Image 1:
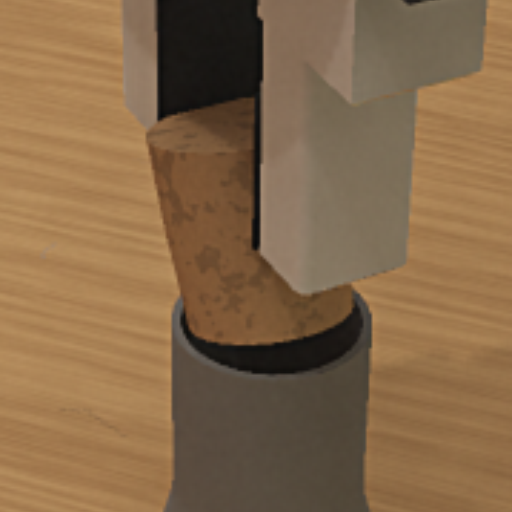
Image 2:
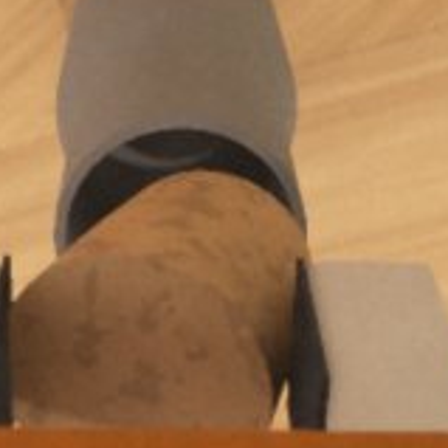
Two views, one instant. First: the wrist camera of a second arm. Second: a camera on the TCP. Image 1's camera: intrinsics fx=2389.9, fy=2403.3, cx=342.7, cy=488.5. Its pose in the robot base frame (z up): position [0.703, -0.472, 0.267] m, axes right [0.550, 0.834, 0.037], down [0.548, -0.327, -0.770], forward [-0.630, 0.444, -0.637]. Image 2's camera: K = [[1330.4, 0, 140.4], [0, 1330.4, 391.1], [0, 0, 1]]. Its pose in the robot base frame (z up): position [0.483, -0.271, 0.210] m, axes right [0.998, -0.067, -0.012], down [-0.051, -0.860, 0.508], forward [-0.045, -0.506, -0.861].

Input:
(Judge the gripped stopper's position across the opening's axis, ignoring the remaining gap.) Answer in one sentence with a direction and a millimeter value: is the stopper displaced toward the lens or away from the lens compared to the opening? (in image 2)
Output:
It is displaced 2 mm away from the lens.
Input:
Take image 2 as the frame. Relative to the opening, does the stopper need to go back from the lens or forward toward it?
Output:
Forward toward the lens, 2 mm.
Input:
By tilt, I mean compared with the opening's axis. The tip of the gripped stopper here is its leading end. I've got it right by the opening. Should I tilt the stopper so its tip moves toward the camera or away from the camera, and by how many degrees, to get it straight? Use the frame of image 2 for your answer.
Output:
Tip toward the camera, 2°
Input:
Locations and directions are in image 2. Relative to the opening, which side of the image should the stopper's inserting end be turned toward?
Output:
Left
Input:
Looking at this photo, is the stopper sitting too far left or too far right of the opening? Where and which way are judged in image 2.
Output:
It's sitting too far right.
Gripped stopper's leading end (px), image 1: (270,314)
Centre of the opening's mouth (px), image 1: (271,319)
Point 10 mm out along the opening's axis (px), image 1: (273,257)
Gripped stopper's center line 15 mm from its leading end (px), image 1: (256,206)
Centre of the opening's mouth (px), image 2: (180,238)
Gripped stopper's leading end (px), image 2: (211,269)
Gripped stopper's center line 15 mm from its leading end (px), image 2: (168,332)
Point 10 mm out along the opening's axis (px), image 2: (181,279)
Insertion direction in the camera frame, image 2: [0.01, -0.51, 0.86]
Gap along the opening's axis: 4 mm
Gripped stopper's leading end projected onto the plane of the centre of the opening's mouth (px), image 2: (210,255)
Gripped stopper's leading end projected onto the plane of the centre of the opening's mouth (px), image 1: (270,336)
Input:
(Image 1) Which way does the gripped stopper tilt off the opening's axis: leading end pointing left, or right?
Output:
Right
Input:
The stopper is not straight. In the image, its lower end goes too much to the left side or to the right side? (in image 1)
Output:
right
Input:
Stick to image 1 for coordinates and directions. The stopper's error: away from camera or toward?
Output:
Toward the camera.
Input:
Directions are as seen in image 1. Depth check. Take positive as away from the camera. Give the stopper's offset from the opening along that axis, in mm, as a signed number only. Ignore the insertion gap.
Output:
-4
